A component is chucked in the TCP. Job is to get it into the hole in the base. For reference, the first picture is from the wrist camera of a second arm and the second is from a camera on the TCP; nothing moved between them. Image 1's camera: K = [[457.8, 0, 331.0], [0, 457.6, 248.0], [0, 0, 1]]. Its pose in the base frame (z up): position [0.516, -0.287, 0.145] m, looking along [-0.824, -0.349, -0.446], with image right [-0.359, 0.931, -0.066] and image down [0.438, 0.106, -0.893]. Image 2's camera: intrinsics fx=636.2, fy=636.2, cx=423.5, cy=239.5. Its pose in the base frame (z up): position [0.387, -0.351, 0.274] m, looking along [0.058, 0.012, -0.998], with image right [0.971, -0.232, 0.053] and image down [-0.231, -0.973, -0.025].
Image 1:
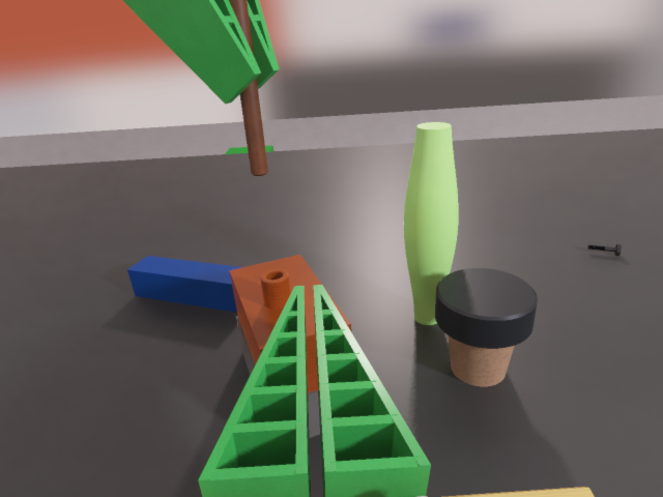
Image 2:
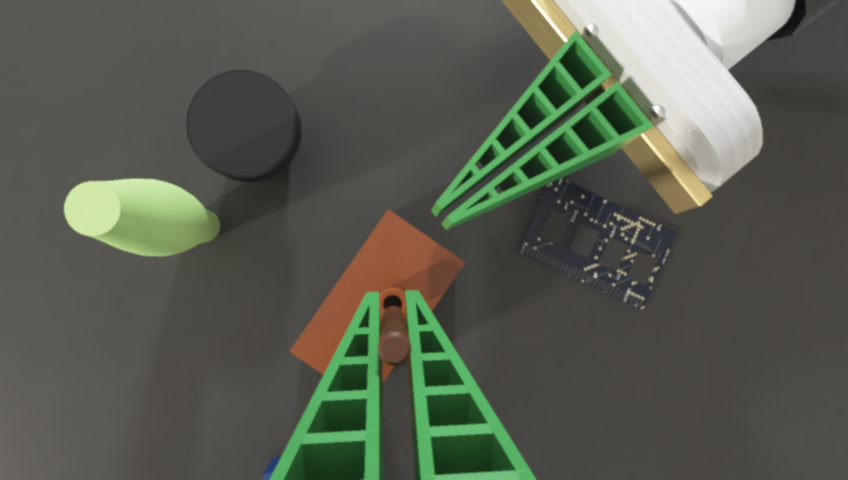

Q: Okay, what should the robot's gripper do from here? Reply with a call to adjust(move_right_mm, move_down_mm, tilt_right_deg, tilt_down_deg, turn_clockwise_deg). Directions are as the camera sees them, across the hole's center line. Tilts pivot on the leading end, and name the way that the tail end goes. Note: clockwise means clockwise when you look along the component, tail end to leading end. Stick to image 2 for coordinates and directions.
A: adjust(0.1, -0.2, 0, 0, 0)
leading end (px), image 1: (259, 174)
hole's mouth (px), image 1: (274, 274)
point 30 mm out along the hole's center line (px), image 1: (263, 201)
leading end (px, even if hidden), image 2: (393, 316)
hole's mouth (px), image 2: (392, 304)
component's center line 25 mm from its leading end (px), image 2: (393, 326)
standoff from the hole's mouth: 39.9 mm
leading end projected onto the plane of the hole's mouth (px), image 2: (392, 305)
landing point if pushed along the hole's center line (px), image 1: (274, 274)
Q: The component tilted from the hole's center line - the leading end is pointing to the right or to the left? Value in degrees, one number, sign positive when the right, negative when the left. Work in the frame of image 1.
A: 0
